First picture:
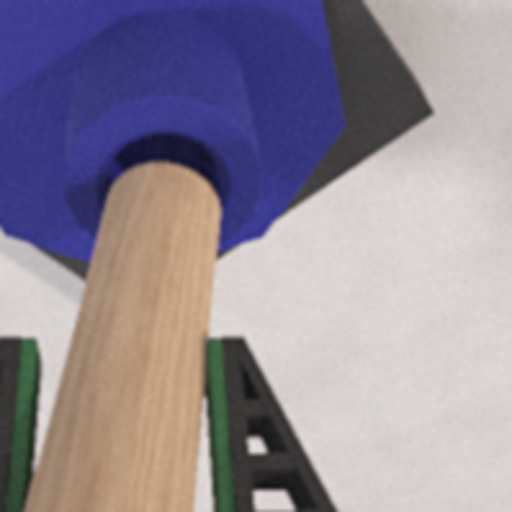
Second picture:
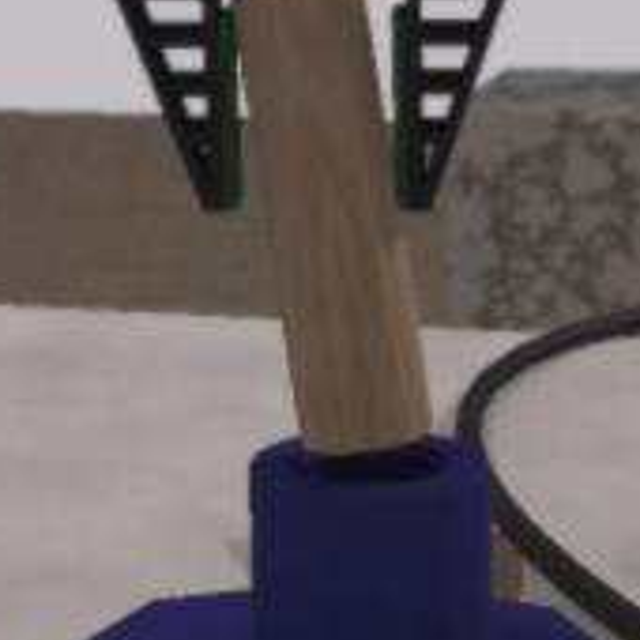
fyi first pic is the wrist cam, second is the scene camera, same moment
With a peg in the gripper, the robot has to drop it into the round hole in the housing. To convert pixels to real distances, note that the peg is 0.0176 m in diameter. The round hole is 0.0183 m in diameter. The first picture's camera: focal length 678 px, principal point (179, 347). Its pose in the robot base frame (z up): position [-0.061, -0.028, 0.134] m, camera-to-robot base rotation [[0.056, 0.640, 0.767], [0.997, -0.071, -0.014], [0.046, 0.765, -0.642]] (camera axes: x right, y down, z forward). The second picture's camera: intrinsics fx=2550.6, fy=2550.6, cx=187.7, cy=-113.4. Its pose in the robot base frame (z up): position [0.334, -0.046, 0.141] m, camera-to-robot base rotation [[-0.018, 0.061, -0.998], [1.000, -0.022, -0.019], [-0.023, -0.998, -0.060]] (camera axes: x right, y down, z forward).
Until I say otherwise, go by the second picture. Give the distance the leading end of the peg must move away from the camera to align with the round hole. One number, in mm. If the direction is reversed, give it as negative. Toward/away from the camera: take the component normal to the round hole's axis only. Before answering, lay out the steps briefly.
The second picture: tip at (367, 433), round hole at (368, 460)
The first picture: tip at (163, 211), round hole at (163, 189)
Let g be the gap along the axis, d the offset away from the second picture's camera, and s the offset to the right in the second picture
s ≈ -0.1 mm
In the second picture it looks 3.5 mm out along the axis: 0.96 g + 0.28 d = 3.5
In the first picture it looks 3.3 mm out along the axis: 0.6 g - 0.8 d + 0.01 s = 3.3
Solving: g = 4.0 mm, d = -1.1 mm
Final answer: +1.1
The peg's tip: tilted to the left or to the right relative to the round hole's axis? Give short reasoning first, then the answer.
Tip at (367, 433)
50 mm back along its center line: (306, 55)
If it were straight, that would be at (360, 51)
The difference has a component of 53.6 px to the left
At about 7.74 px/mm, that's 53.6 / 7.74 = 6.9 mm
Its rear end leans asin(6.9 / 50) = 8° that way, so its tip points to the right
Final answer: right
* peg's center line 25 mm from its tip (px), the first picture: (142, 329)
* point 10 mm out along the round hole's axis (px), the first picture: (165, 231)
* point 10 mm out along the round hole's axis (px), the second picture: (367, 385)
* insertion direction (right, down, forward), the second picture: [0.02, 1.00, 0.06]
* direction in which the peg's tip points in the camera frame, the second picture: [0.16, 0.99, 0.03]
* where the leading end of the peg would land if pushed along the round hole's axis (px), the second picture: (368, 463)
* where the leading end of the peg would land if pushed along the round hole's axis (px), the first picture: (162, 195)
